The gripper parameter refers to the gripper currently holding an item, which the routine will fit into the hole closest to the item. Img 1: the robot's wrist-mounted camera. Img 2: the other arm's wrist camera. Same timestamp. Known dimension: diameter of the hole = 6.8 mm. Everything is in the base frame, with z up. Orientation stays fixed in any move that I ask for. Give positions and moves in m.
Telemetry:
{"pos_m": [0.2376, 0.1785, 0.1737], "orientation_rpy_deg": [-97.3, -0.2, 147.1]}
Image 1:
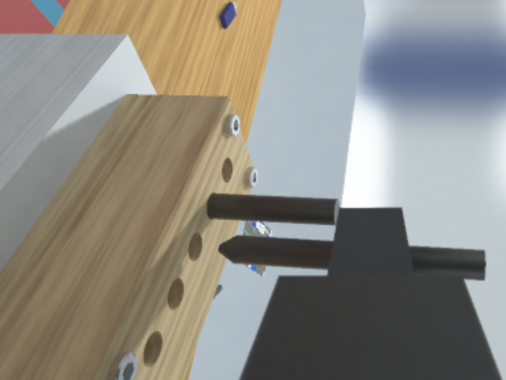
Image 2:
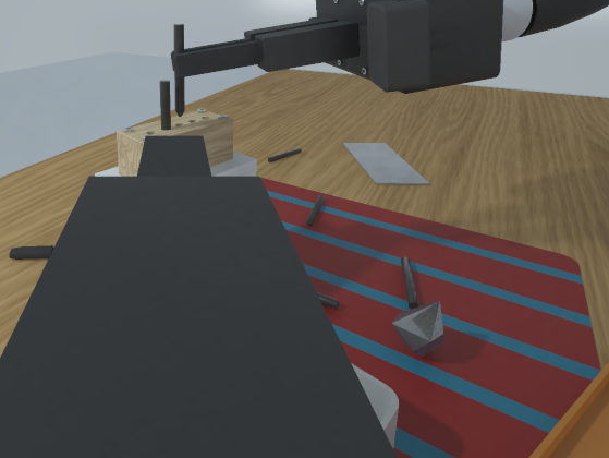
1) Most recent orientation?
[-97.3, -0.2, 147.1]
